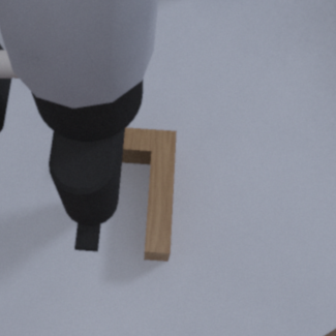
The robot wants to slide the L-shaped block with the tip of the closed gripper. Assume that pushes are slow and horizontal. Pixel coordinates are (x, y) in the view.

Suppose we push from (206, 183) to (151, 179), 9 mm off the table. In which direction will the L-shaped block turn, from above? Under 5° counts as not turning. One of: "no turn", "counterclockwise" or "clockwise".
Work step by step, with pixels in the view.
In the view, it goes mostly left.
The center of mass is at (146, 177).
The push's line passes through the center of mass.
Pushing left, through the center of mass, slides it with almost no turn.
Answer: no turn
